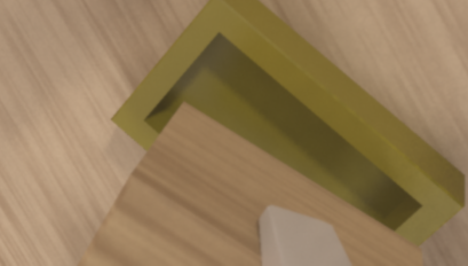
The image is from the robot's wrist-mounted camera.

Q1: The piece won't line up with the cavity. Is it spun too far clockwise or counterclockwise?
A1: It's spun 10° too far counterclockwise.
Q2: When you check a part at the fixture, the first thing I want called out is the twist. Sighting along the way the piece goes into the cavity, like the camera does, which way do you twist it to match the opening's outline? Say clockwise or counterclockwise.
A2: clockwise
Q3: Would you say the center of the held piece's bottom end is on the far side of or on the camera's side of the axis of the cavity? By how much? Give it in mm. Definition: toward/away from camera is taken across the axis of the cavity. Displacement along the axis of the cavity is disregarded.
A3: 6 mm to the far side
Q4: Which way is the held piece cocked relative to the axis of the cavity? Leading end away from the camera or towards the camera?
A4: Away
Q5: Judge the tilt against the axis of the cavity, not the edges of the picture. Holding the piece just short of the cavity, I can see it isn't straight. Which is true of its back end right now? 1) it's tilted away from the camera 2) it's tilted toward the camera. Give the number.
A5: 2
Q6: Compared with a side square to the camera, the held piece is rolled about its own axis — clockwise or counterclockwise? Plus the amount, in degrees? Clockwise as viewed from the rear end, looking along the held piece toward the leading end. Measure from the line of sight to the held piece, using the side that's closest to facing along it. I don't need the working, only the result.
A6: 15° clockwise
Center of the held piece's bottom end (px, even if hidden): [266, 224]
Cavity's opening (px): [277, 161]
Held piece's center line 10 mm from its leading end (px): [259, 251]
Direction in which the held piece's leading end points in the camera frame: [0.22, -0.18, 0.96]
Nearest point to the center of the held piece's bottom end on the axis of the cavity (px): [264, 191]
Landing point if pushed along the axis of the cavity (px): [279, 192]
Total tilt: 7°
